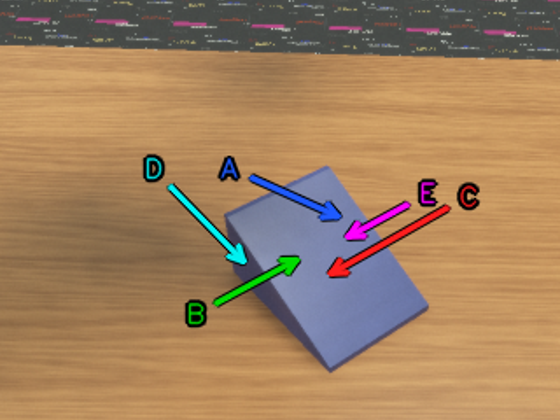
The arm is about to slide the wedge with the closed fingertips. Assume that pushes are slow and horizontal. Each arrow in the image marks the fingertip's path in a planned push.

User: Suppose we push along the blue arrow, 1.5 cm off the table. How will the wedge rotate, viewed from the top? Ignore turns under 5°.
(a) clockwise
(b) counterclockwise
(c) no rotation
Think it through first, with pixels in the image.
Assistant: The push goes from (252, 178) to (337, 216).
In the image, it goes mostly right.
The center of mass is at (315, 259). Projected to the push's height, it's at (314, 248).
The push's line passes above the center of mass.
Pushing right, above the center of mass, turns it clockwise.
Answer: a
